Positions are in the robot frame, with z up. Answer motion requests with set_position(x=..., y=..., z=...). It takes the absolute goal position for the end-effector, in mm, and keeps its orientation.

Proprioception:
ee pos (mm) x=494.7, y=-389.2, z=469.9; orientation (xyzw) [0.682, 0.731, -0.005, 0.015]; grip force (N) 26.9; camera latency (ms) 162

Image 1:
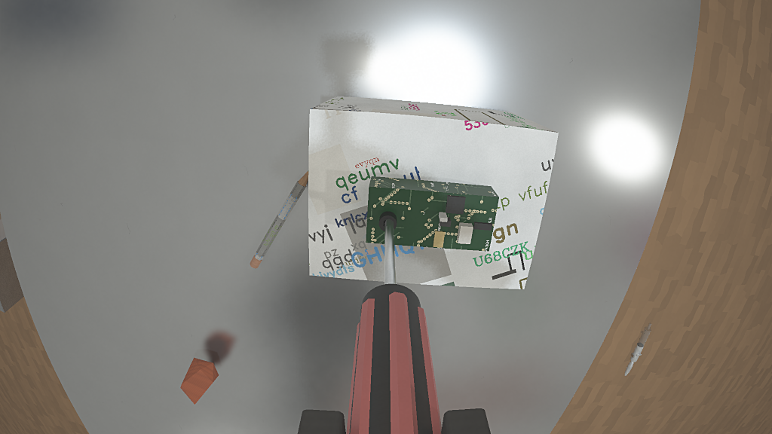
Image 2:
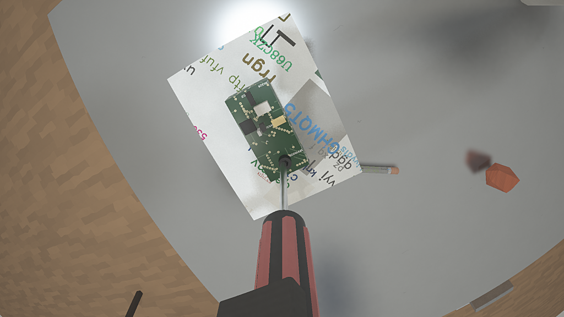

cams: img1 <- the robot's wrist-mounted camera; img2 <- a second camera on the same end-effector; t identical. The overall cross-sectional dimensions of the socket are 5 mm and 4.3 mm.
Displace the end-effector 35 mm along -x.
set_position(x=459.7, y=-389.2, z=469.9)
